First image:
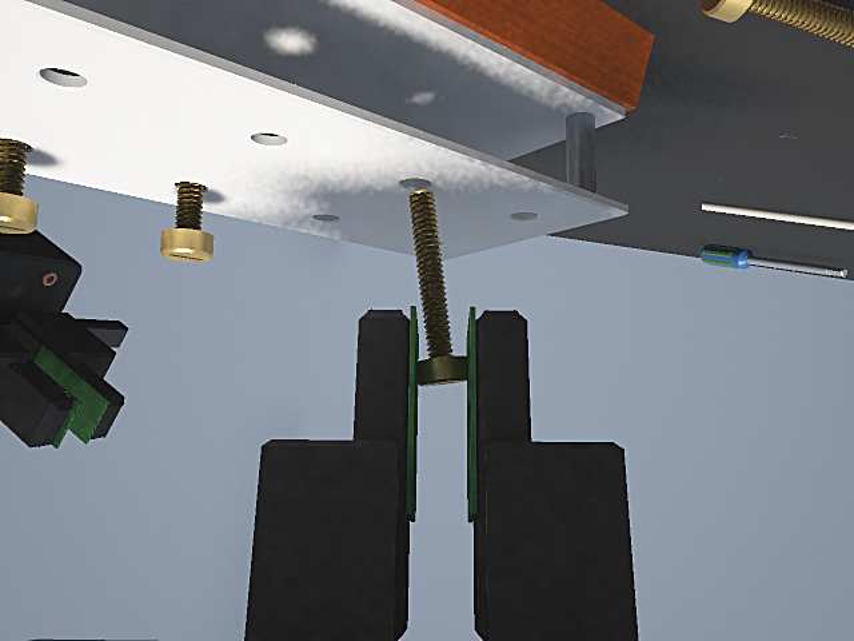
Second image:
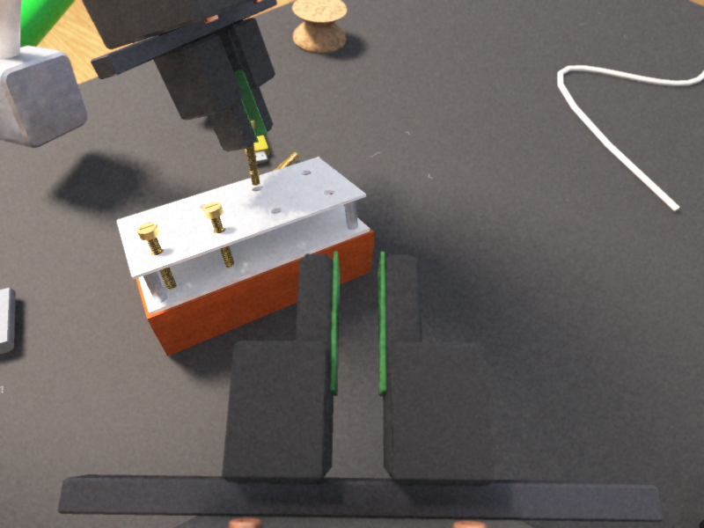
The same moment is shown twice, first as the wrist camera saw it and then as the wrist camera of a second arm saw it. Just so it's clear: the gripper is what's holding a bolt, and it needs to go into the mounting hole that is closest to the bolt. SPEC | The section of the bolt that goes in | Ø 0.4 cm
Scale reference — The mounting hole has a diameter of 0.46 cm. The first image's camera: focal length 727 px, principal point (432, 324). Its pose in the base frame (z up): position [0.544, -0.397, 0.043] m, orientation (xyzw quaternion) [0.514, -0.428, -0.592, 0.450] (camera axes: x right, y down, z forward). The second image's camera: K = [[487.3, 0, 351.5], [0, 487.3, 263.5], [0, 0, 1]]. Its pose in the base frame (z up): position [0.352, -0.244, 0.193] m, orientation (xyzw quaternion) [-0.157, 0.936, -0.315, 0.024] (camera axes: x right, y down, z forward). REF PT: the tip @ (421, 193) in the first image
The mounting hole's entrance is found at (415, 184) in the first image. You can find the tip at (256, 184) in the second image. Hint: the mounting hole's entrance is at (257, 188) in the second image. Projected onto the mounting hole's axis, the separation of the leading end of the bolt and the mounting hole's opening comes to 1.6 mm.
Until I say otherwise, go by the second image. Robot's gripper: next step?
Tilt the bolt's rear end 4.4° left and 5.8° closer to the camera, pivoting on its tip. Move the bolt 1 mm closer to the camera. Then slide it straight in.
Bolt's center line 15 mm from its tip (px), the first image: (432, 291)
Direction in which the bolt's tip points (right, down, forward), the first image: [-0.12, -0.98, 0.14]
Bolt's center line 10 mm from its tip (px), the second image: (252, 162)
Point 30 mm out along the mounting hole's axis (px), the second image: (241, 124)
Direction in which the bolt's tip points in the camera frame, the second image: [0.06, 0.87, 0.50]
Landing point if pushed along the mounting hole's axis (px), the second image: (256, 187)
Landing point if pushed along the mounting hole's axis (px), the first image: (421, 183)
